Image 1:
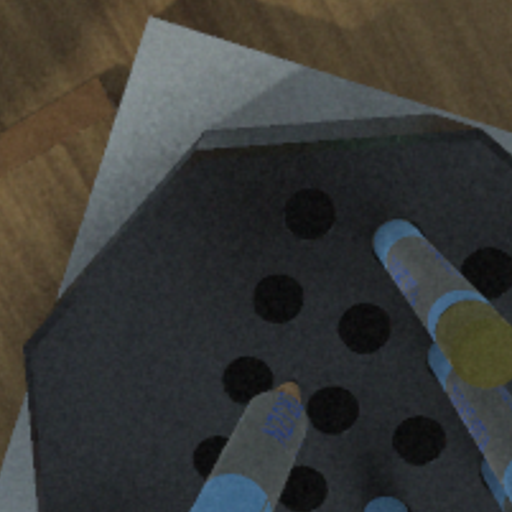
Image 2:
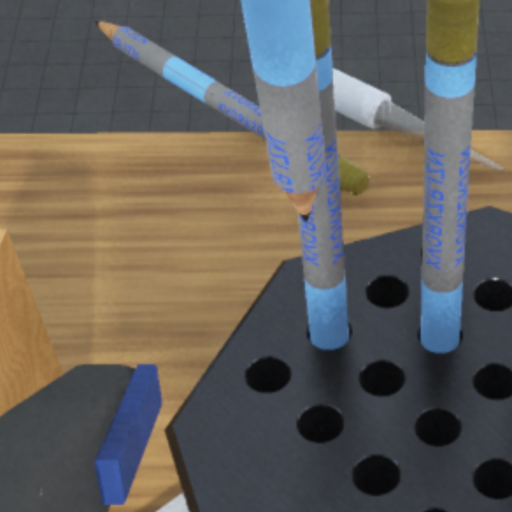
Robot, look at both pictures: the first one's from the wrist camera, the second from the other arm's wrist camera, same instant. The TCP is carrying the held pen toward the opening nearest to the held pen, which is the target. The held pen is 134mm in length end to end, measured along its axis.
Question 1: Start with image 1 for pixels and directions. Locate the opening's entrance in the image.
(278, 299)
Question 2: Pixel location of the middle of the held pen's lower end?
(294, 381)
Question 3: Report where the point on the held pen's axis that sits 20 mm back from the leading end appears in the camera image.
(269, 434)
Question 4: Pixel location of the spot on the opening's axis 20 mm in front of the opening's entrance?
(281, 320)
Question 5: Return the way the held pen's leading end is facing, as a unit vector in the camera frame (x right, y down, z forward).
[0.36, -0.30, 0.89]
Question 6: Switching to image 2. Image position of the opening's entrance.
(320, 423)
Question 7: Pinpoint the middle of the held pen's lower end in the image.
(305, 219)
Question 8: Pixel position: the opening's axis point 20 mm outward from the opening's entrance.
(314, 365)
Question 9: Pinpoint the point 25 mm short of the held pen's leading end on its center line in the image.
(293, 132)
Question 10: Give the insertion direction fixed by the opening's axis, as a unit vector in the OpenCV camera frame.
[-0.02, 0.58, 0.82]
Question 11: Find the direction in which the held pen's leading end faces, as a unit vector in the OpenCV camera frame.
[-0.04, 0.37, 0.93]
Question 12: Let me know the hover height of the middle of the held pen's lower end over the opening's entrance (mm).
60.3
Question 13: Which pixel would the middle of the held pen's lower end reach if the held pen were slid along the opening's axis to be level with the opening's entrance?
(325, 421)
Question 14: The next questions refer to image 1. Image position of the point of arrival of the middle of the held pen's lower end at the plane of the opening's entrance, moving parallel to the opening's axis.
(282, 302)
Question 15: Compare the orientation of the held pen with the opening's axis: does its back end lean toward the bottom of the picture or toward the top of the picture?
Down
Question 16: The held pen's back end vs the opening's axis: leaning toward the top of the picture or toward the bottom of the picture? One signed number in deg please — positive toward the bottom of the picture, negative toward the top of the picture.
7
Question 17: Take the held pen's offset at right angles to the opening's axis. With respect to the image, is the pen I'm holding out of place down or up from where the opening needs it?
down
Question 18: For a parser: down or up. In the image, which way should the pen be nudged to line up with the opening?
up
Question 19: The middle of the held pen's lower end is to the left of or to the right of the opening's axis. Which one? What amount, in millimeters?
0.8 mm right
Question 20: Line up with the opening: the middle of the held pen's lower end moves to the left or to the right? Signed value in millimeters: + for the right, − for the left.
-0.8
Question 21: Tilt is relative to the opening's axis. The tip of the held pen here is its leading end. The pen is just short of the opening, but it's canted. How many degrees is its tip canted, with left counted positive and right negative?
-12°
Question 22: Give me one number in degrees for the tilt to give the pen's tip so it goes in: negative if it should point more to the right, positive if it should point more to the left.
+12°
